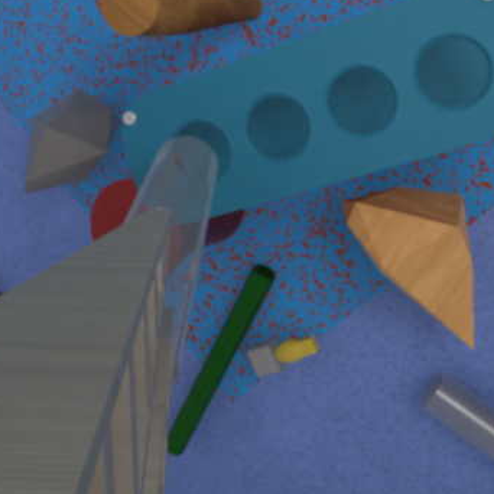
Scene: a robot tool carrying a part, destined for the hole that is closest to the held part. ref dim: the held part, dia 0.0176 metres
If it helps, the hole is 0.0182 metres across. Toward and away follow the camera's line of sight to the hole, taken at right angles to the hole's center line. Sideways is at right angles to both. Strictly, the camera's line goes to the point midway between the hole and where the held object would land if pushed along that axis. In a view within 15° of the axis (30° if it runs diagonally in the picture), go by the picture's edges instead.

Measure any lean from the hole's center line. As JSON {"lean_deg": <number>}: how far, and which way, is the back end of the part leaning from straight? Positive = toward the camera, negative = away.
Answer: {"lean_deg": 9.7}
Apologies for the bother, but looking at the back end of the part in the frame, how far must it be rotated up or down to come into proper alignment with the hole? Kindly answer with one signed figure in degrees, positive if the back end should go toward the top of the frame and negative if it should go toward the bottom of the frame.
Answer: +16.6°
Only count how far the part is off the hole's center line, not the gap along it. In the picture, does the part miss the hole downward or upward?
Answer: It misses downward in the picture.
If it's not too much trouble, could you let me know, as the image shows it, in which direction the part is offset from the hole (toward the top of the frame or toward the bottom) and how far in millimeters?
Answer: Toward the bottom of the frame, 1.7 mm
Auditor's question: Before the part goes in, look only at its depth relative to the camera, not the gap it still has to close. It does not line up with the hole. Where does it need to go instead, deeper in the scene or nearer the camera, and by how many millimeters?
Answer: Deeper in the scene, 1.0 mm
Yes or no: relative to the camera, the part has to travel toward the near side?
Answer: No
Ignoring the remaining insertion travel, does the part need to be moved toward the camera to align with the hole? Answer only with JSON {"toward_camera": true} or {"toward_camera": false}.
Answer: {"toward_camera": false}
